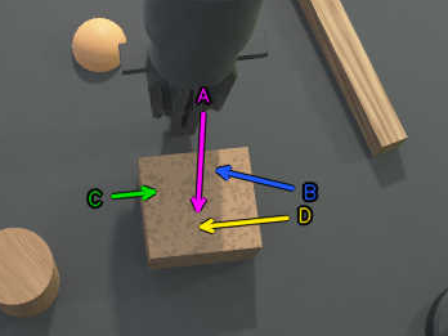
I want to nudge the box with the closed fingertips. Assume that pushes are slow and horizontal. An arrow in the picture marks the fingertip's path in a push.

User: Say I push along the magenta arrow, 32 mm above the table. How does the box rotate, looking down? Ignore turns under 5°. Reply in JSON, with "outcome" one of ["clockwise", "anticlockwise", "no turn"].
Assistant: {"outcome": "no turn"}
